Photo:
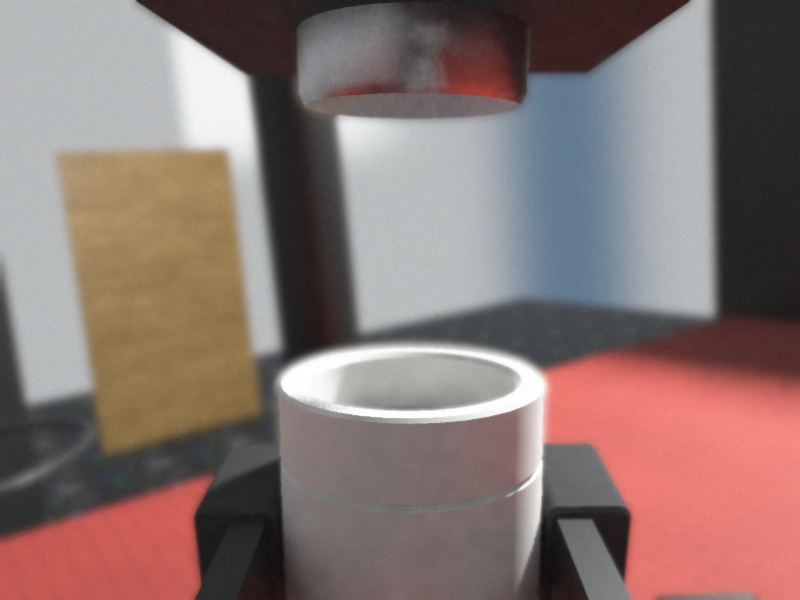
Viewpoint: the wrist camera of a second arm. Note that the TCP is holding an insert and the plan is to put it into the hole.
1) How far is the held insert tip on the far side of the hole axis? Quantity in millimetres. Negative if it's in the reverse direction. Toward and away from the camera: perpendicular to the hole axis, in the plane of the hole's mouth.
-2.4
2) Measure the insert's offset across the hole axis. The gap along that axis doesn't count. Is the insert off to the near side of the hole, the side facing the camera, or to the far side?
near
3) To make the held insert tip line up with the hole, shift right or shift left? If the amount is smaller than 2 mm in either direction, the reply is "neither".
neither
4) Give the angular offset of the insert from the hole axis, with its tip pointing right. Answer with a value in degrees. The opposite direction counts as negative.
-1
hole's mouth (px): (410,376)
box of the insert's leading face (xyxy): [304, 93, 521, 119]
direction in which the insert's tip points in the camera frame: [0.00, 0.99, 0.16]
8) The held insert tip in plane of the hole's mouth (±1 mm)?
no
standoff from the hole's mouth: 28.1 mm
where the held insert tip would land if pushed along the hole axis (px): (414,382)
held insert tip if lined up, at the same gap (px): (408,111)
